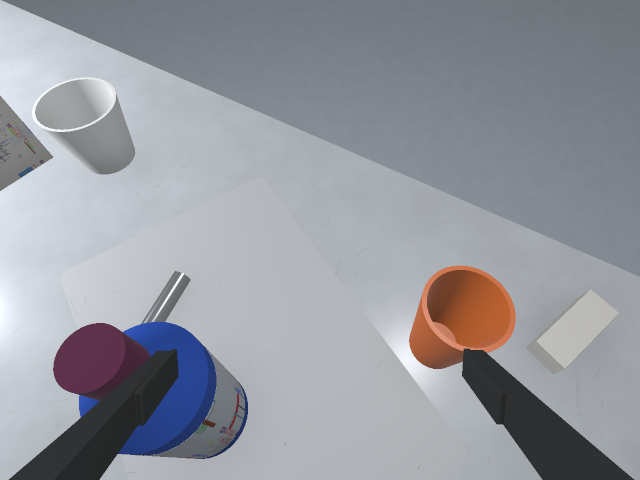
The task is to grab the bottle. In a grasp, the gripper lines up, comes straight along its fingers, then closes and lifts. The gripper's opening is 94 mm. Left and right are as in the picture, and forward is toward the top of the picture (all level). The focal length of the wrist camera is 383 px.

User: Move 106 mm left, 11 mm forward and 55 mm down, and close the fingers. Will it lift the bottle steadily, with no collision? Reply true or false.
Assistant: true
